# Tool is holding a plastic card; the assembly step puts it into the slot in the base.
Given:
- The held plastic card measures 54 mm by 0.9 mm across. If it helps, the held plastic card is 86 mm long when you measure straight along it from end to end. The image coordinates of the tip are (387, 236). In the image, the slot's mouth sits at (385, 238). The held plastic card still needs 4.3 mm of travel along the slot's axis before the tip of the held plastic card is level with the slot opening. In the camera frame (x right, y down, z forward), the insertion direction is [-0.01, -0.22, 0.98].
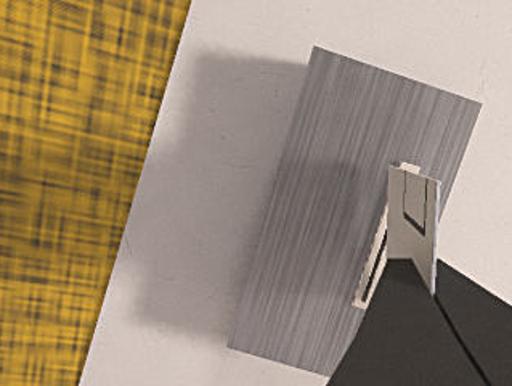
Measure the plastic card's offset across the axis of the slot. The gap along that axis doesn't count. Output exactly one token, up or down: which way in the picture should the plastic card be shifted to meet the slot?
down

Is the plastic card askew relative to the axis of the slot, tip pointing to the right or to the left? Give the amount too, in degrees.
0°

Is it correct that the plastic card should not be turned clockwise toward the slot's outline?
No

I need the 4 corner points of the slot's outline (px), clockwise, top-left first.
(405, 172), (409, 174), (365, 301), (361, 300)

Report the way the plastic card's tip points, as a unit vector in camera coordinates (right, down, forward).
[-0.01, -0.22, 0.98]

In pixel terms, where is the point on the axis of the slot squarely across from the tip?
(386, 240)

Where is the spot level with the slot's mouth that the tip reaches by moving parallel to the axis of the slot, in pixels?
(386, 234)
